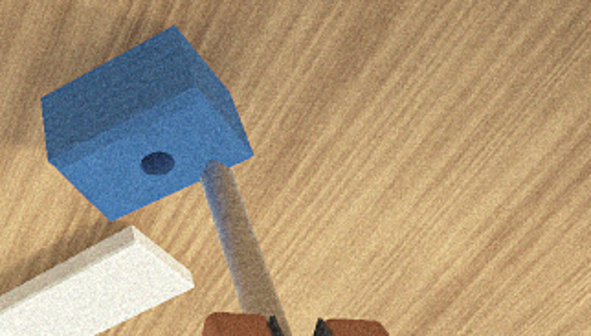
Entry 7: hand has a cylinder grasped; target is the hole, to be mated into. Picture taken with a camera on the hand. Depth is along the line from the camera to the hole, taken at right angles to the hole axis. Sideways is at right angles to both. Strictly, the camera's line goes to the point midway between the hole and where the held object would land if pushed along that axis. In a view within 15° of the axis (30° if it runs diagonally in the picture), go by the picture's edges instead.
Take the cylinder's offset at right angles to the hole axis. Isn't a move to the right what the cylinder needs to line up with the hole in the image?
No

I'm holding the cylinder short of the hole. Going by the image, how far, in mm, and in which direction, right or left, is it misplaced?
10 mm, right

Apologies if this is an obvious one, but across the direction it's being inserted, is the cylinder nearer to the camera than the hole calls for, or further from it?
nearer

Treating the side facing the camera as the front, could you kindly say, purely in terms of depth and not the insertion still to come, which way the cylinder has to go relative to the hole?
Toward the back

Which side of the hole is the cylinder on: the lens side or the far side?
the lens side
